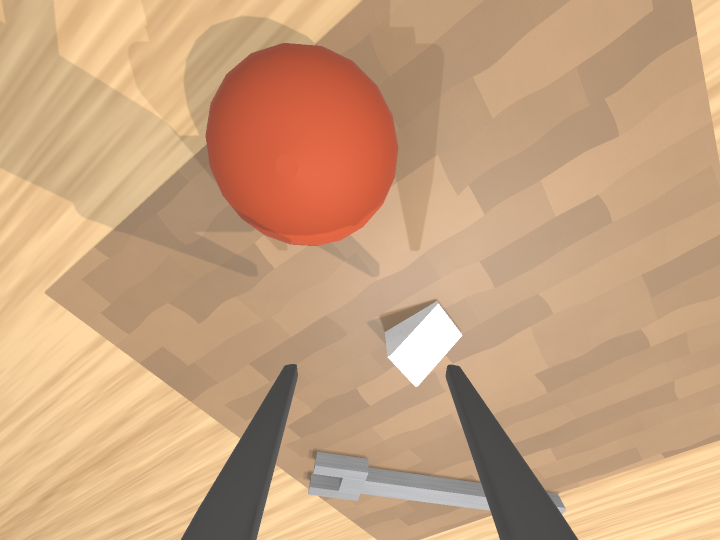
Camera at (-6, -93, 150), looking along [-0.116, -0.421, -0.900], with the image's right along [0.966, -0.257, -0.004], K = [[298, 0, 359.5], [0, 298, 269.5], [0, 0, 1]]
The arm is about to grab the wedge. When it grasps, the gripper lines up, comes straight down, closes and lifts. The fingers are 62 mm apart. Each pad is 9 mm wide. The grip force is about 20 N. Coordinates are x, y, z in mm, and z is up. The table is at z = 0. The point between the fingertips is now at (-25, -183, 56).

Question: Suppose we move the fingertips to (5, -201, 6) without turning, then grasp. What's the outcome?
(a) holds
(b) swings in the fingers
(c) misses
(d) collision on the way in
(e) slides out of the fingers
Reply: e

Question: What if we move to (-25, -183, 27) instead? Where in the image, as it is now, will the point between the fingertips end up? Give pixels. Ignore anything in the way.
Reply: (370, 328)
